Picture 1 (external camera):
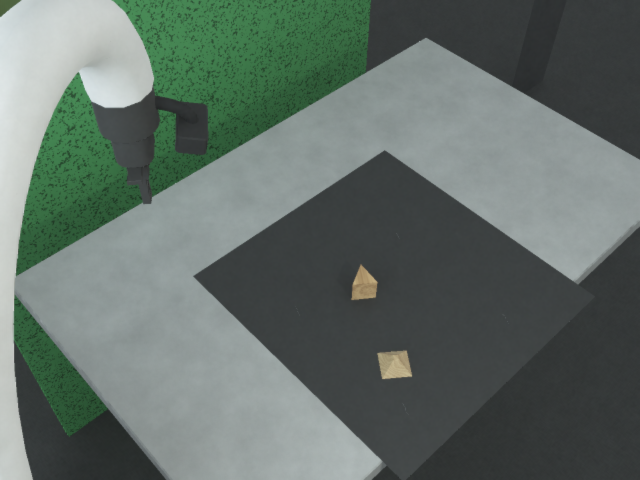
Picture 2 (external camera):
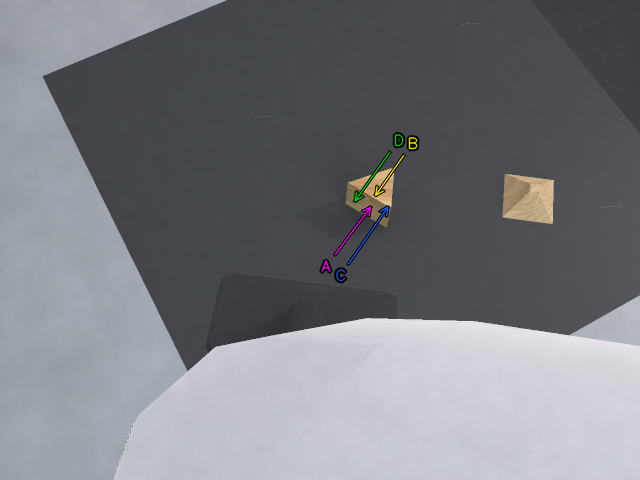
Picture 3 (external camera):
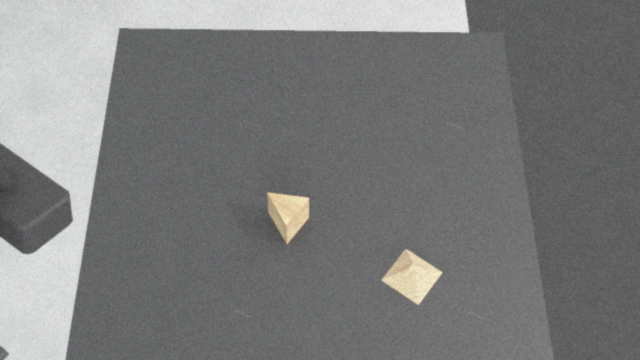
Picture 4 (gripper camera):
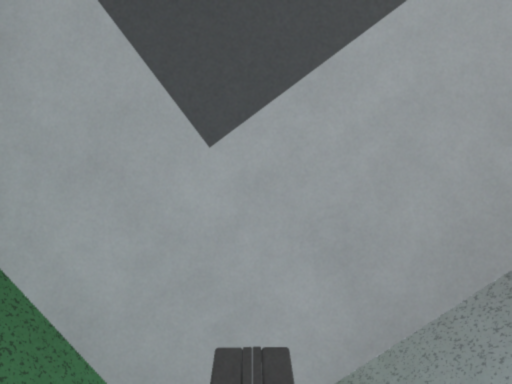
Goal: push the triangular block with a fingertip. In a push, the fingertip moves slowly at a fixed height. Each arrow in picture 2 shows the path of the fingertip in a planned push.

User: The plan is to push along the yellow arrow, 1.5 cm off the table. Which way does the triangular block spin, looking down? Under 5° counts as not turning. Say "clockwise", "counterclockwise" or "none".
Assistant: clockwise
